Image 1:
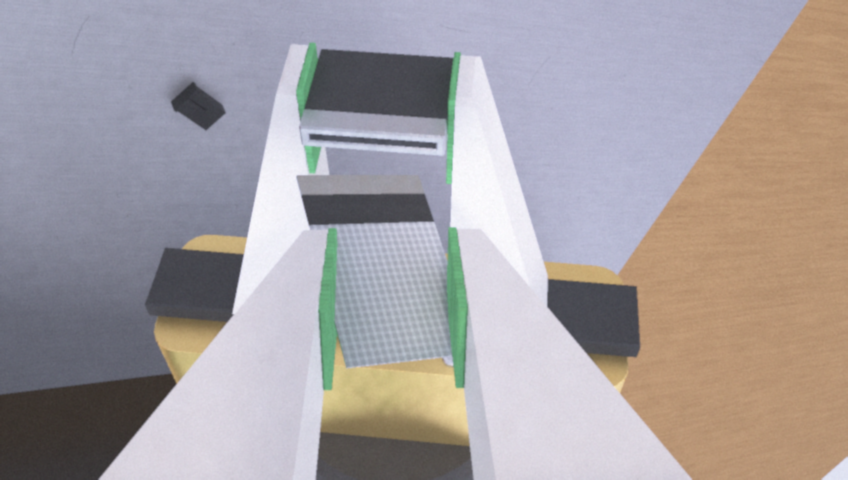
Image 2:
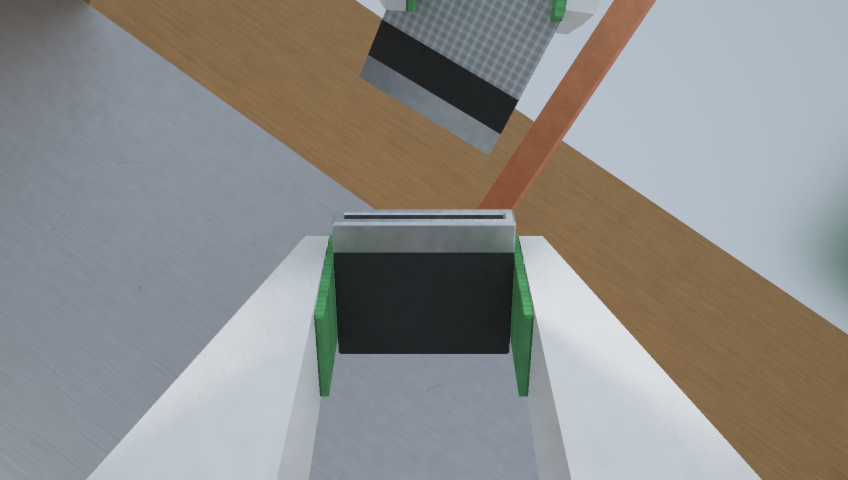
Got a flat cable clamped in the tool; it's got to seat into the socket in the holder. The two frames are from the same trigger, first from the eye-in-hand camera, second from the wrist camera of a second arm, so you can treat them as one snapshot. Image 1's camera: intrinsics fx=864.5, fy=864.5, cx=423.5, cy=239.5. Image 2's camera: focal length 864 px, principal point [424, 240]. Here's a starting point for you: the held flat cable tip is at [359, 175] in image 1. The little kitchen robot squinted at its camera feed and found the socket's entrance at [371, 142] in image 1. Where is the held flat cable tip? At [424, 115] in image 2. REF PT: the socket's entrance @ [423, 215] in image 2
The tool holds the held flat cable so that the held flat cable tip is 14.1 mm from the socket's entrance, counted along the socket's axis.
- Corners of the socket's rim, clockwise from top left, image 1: [308, 134], [435, 143], [435, 150], [309, 140]
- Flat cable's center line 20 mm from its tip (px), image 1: [389, 275]
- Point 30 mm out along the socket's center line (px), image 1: [346, 266]
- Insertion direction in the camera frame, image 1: [0.10, -0.77, 0.63]
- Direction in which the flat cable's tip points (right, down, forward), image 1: [-0.28, -0.84, 0.46]
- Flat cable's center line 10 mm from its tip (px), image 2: [450, 59]
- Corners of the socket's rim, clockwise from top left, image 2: [344, 213], [503, 213], [504, 217], [343, 217]
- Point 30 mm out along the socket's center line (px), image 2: [423, 16]
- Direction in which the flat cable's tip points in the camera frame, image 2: [-0.37, 0.72, 0.58]
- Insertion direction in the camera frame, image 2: [0.00, 0.89, 0.46]
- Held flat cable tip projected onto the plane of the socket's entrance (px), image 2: [424, 200]
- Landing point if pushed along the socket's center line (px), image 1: [370, 121]
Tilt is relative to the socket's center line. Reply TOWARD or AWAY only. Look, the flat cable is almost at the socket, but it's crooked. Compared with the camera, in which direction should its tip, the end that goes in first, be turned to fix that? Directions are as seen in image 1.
AWAY
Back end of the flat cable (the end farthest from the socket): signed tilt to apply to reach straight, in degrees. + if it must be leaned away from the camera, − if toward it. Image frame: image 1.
-7.0°
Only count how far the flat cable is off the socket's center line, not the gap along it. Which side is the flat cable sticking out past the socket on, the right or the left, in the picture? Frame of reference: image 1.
left
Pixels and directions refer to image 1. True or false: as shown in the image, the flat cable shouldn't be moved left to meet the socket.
True
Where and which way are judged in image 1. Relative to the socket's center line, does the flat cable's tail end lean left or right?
Right
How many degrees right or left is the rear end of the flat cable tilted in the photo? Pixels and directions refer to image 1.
23.7° right.
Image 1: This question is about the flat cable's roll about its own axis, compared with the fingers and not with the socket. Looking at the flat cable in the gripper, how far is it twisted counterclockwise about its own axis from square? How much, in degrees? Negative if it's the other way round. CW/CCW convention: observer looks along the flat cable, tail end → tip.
-21.9
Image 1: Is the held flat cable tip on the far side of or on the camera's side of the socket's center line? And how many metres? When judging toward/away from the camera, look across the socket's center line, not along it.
0.005 m to the camera's side
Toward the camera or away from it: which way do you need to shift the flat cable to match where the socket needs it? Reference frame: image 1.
Away
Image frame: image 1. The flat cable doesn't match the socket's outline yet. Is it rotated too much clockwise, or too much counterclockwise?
It's rotated too much clockwise.
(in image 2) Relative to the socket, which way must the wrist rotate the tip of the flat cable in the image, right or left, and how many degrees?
Right, 21.9 degrees
